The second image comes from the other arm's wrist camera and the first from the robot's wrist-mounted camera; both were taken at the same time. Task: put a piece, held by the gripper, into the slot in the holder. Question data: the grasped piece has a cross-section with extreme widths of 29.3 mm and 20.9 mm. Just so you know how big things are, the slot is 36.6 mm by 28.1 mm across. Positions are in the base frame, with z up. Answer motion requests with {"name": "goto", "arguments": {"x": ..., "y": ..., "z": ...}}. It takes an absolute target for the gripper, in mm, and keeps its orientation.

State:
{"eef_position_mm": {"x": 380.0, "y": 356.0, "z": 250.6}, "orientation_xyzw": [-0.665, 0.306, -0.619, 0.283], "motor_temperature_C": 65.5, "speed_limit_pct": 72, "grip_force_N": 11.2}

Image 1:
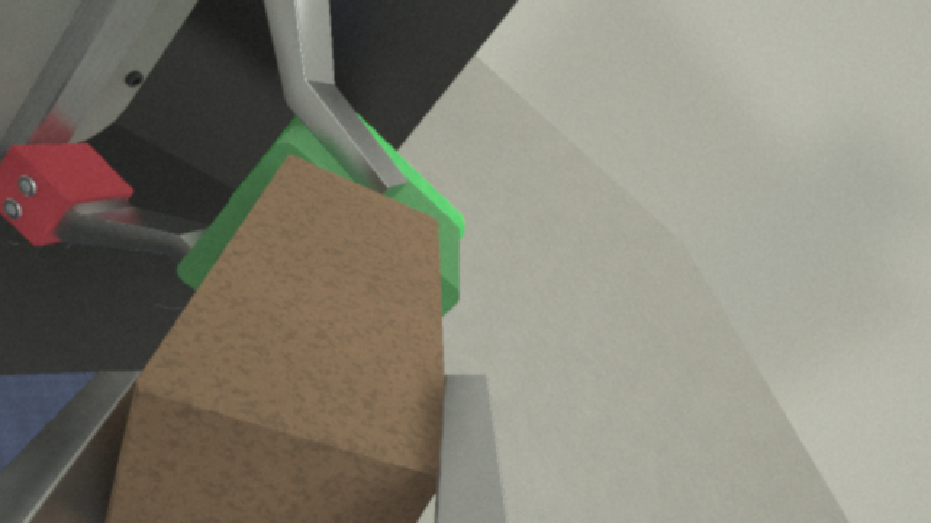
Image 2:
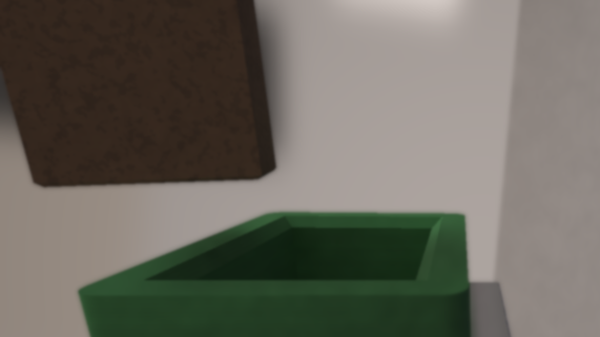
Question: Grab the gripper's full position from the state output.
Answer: {"x": 380.0, "y": 356.0, "z": 250.6}
